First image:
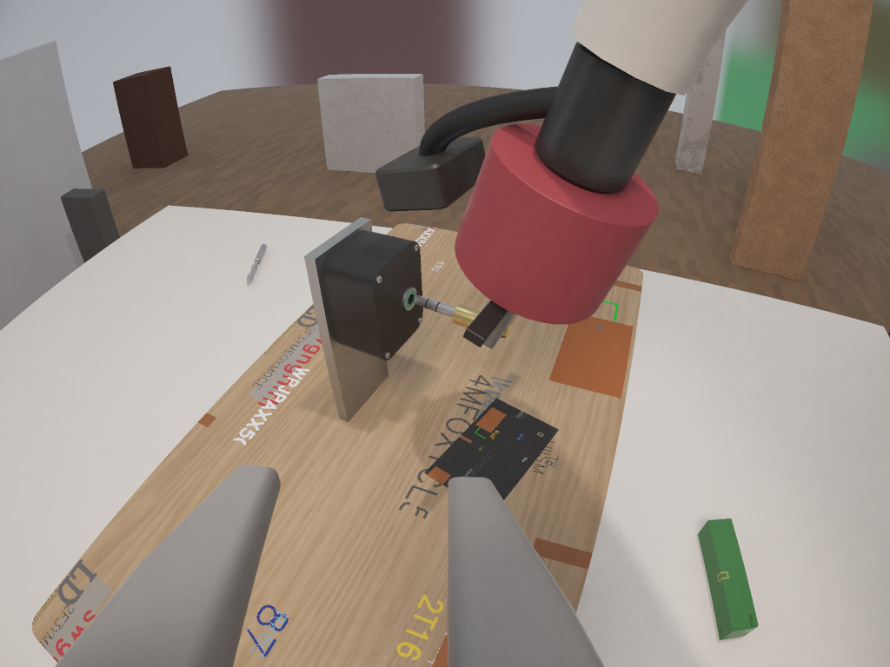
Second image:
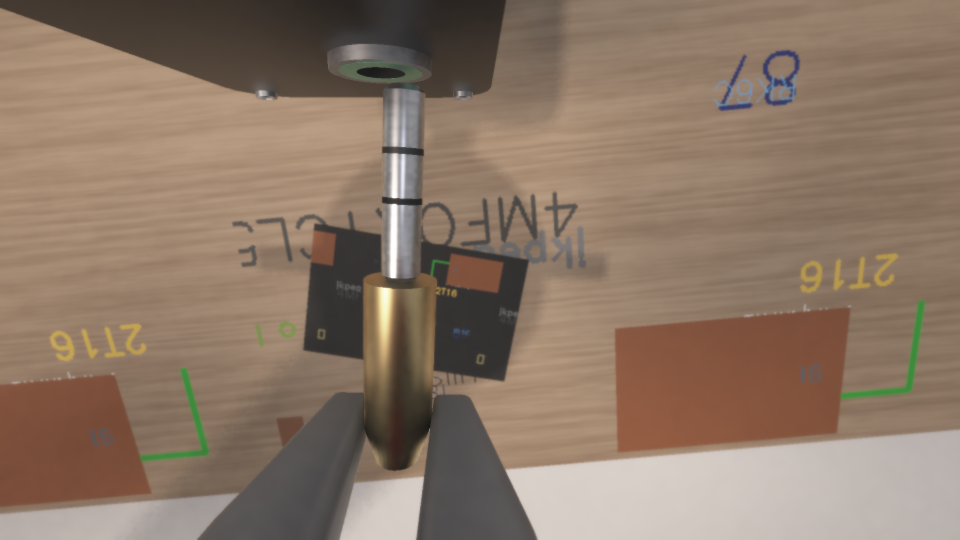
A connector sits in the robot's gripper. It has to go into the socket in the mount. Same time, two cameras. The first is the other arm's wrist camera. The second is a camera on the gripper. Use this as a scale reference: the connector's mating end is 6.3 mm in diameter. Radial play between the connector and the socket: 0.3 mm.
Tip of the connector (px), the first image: (415,299)
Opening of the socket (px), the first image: (410,299)
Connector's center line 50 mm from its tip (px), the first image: (487,324)
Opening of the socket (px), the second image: (381,72)
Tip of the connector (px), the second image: (404,86)
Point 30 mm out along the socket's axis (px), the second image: (391,273)
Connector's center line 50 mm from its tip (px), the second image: (398,388)
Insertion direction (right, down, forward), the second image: [0.00, -0.98, -0.22]
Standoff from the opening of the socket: 1.5 mm
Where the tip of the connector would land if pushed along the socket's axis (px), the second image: (404,75)
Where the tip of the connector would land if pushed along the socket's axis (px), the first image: (413,298)
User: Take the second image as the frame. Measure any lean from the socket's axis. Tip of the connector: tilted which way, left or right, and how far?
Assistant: 3° to the right
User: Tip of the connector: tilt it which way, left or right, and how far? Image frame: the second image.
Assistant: 3° to the left
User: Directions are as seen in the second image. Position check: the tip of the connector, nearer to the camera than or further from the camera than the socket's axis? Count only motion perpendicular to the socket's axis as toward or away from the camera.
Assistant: Further
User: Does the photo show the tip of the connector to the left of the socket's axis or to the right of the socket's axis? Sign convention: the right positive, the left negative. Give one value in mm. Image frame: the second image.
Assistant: +3.3
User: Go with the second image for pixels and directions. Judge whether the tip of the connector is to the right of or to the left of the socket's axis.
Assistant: Right
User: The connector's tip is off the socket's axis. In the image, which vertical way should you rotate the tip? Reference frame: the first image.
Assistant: Down
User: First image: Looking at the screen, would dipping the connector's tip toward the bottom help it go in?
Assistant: Yes
